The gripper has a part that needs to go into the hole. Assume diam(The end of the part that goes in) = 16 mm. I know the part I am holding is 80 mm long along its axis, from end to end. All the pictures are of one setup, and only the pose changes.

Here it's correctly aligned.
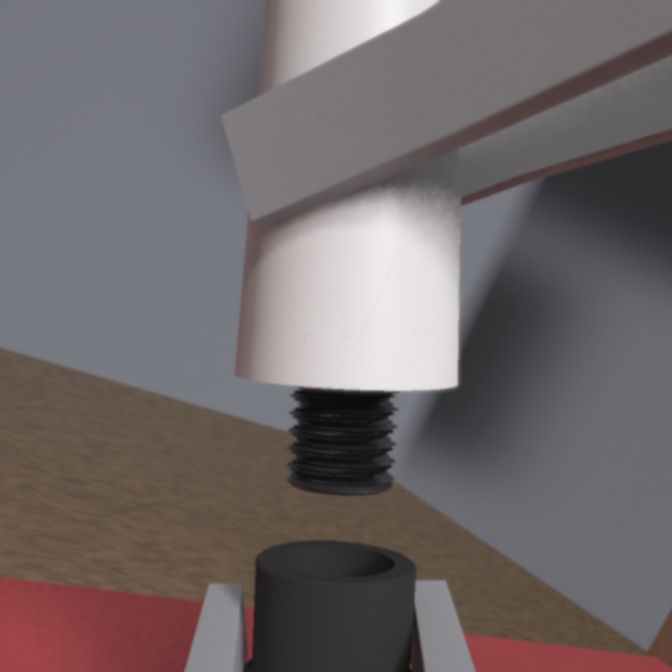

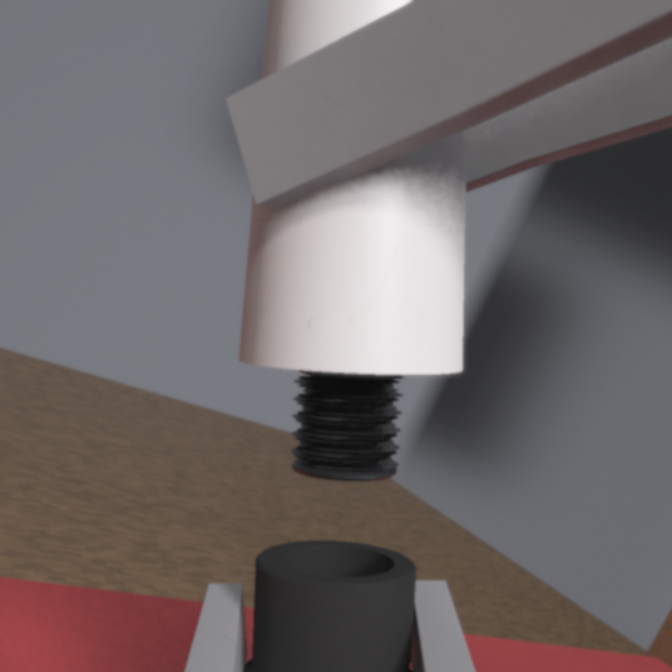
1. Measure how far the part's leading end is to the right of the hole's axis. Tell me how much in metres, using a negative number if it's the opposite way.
0.001
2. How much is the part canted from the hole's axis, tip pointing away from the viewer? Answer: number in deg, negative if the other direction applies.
0
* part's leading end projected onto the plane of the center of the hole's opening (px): (339, 560)

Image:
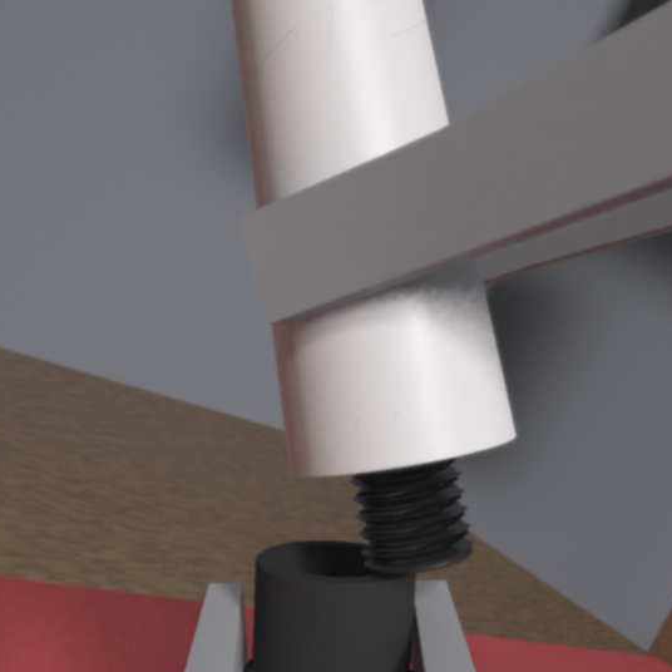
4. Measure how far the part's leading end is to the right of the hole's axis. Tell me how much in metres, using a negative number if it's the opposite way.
0.012
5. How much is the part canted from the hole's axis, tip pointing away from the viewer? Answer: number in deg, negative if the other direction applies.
-3
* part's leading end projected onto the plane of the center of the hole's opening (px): (418, 573)

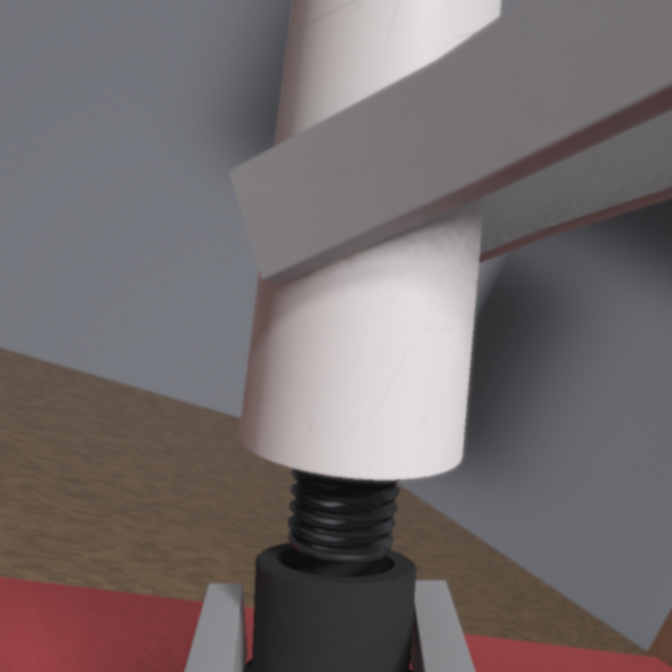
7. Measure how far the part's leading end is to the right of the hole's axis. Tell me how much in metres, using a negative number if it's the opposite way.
0.000
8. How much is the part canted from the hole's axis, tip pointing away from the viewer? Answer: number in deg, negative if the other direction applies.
8
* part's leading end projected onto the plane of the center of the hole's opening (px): (338, 560)

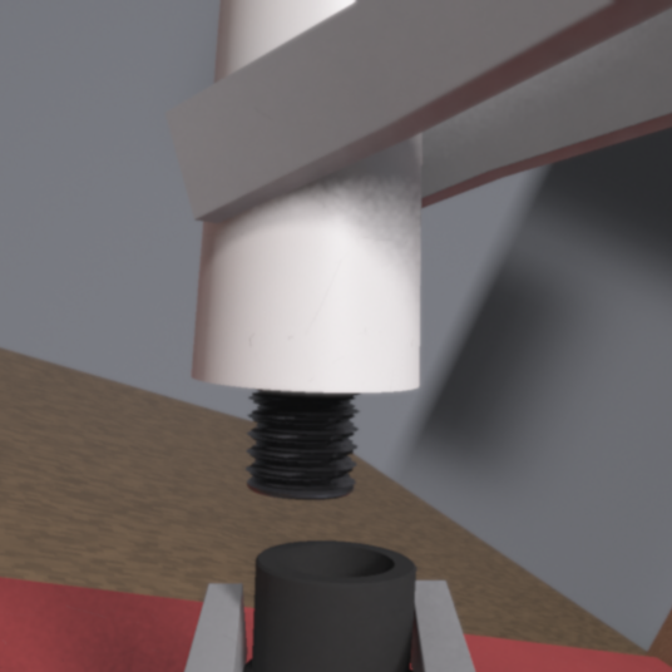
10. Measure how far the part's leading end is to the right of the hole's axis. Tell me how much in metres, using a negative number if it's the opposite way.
-0.006
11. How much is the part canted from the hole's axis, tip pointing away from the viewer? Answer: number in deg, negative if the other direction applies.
0
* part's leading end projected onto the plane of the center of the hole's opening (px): (296, 564)

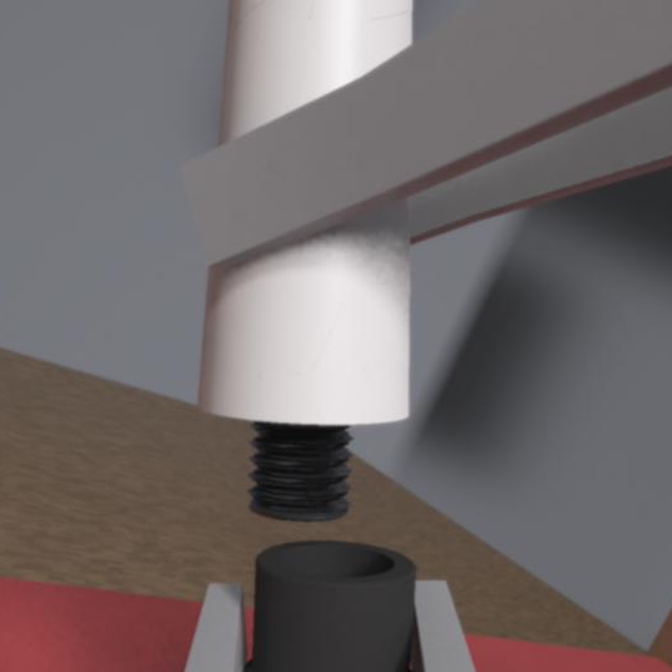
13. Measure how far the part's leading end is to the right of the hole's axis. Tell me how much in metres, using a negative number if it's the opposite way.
-0.006
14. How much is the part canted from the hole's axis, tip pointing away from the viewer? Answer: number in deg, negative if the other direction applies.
0
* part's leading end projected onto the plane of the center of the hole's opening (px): (296, 547)

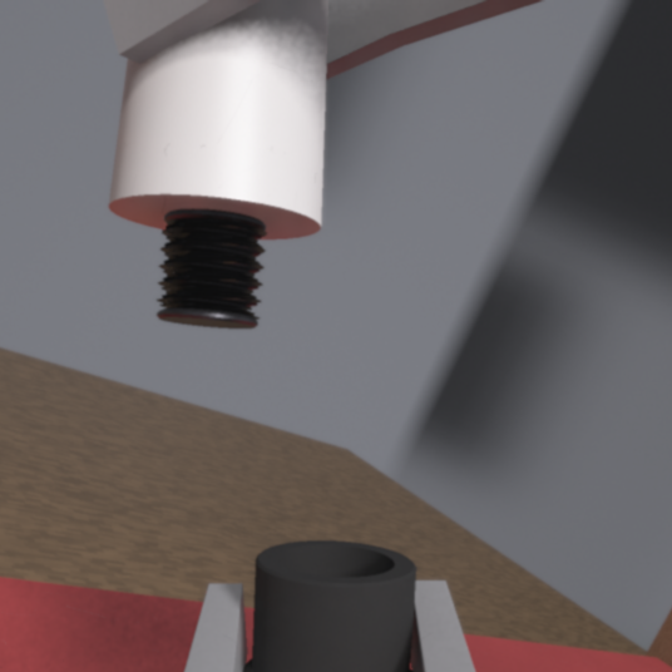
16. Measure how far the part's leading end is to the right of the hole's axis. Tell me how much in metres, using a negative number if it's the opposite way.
-0.021
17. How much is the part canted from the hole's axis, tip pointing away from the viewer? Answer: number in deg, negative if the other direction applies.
-7
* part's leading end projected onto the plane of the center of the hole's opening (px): (201, 540)

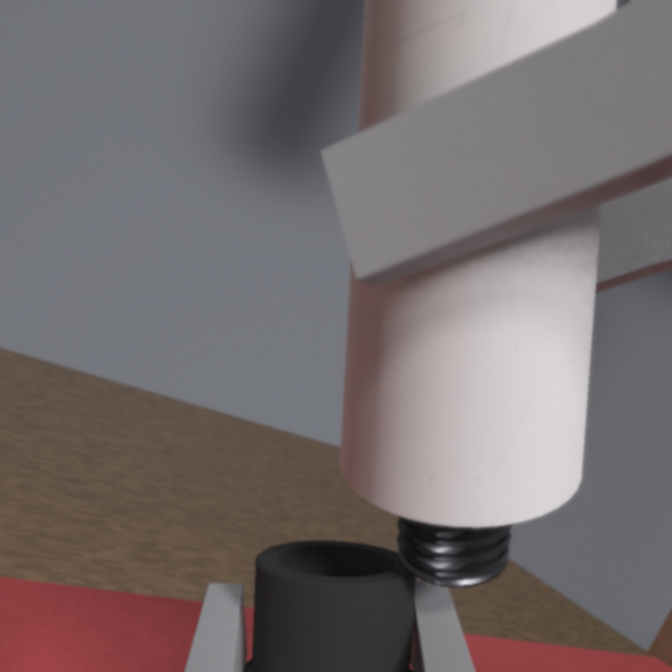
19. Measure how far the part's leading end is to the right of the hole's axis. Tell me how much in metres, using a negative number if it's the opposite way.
0.017
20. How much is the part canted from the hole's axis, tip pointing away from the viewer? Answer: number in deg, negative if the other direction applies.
20
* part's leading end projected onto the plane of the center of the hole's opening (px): (450, 574)
